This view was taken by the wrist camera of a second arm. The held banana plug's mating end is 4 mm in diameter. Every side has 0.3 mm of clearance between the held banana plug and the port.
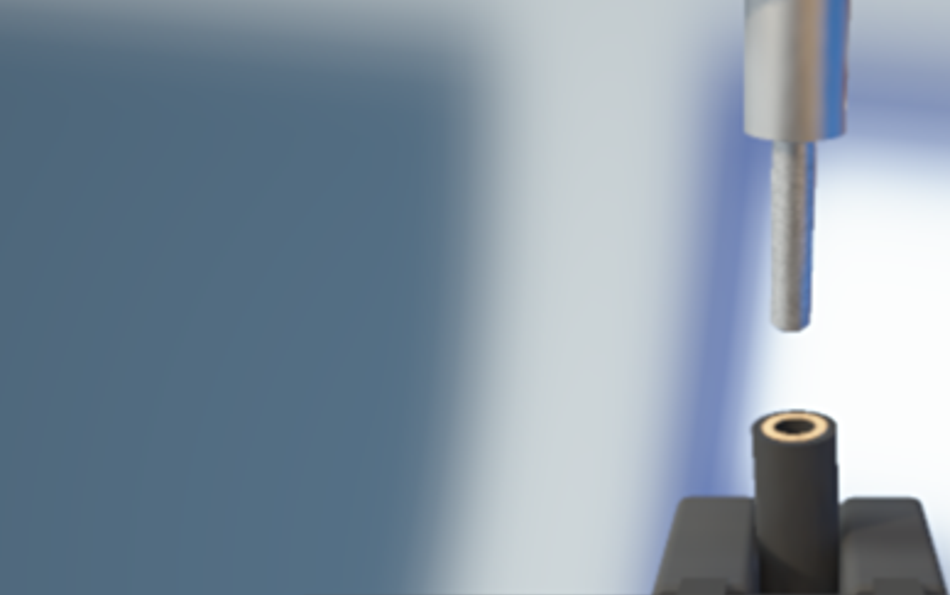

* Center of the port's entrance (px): [794, 426]
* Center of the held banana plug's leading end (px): [791, 328]
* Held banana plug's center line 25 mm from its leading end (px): [796, 43]
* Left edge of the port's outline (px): [772, 427]
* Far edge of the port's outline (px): [794, 417]
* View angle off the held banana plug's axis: 70 deg
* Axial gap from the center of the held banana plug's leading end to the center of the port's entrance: 9.7 mm
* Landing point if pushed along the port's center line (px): [794, 421]

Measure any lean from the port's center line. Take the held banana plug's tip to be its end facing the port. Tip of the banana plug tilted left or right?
Left

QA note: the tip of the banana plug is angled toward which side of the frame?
Left

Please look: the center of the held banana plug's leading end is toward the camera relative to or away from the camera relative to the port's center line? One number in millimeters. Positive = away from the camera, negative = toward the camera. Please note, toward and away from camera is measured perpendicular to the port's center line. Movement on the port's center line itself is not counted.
1.2
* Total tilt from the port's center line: 3 deg
